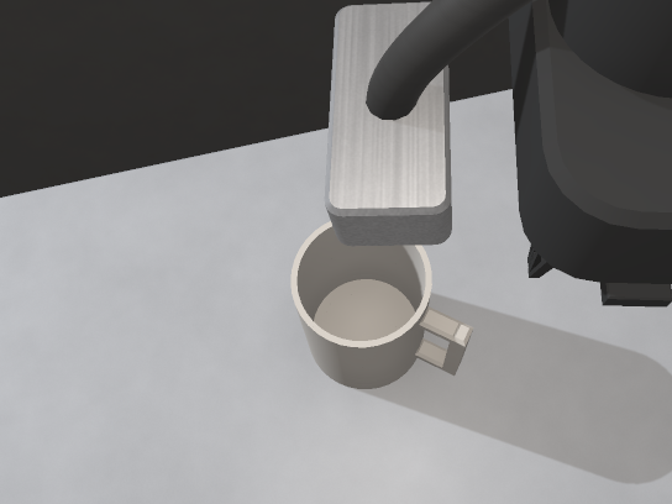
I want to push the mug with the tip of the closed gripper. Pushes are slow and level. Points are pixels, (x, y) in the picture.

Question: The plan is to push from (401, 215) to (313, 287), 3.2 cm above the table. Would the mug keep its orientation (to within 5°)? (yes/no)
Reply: no
